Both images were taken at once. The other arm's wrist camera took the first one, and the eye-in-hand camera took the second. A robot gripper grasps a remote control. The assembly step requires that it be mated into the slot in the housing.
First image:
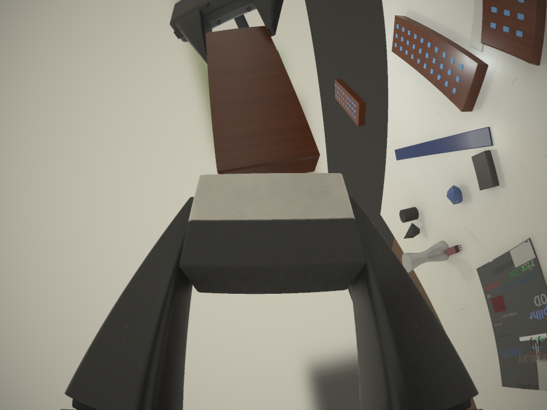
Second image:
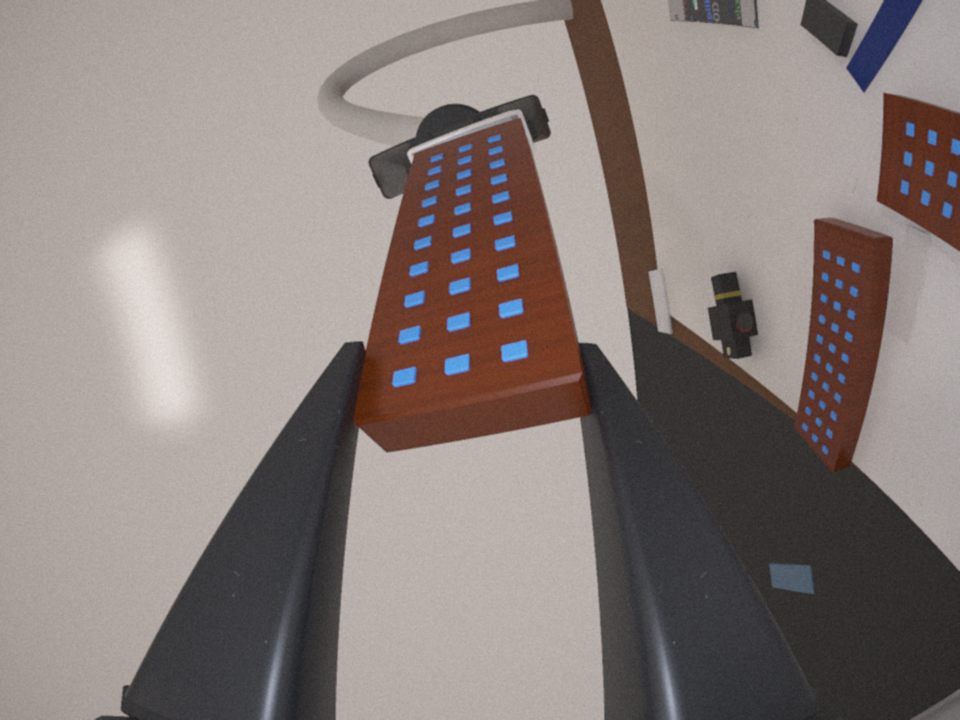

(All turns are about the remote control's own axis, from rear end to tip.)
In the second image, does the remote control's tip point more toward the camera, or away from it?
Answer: away

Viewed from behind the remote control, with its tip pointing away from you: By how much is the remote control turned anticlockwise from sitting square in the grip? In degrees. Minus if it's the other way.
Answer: 21

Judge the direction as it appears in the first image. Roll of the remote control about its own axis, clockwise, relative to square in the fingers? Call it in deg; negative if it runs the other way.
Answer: 21

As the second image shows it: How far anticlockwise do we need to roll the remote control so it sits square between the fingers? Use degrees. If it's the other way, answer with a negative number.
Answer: -21
